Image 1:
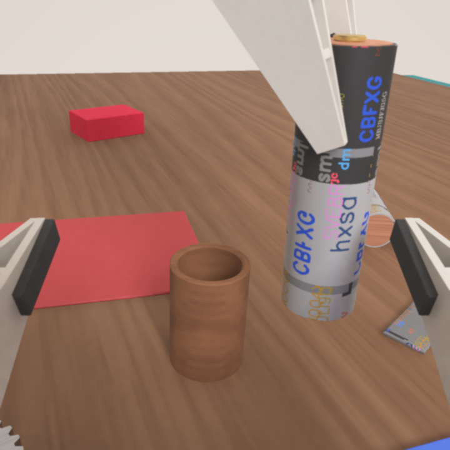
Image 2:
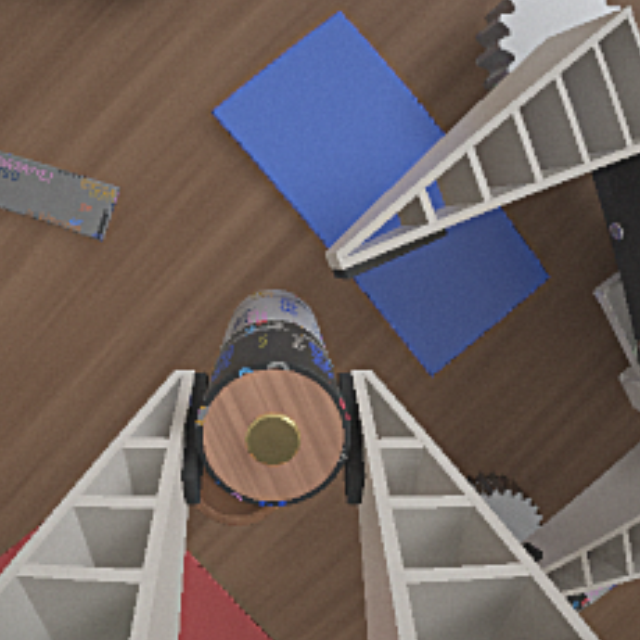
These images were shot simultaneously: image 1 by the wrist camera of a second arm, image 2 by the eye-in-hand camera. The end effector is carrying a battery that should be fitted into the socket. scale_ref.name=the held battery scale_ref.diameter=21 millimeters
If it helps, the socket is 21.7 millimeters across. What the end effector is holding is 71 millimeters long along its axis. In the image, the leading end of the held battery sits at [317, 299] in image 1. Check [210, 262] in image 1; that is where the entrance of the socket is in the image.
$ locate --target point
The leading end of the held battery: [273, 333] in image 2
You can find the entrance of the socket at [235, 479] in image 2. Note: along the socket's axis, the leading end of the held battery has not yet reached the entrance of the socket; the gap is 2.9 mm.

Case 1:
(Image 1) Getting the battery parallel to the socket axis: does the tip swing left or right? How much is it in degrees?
2° left
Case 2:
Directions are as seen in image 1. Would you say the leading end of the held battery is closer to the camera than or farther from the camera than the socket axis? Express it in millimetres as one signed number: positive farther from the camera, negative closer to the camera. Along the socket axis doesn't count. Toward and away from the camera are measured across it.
-19.3
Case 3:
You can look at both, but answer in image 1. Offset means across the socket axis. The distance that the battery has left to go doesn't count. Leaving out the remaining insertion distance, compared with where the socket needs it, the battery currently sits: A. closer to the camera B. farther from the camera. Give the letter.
A
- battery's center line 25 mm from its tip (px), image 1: [326, 221]
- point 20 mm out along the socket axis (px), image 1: [212, 207]
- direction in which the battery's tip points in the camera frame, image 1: [-0.02, 0.90, 0.43]
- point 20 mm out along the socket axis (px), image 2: [231, 511]
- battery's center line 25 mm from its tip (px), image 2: [273, 358]
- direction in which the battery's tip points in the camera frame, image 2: [0.00, -0.27, 0.96]
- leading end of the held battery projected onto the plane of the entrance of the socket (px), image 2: [273, 331]
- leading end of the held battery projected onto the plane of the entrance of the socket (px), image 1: [315, 307]
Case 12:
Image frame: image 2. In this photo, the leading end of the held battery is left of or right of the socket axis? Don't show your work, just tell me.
right
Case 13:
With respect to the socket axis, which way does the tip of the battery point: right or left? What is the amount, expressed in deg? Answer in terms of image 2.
0°
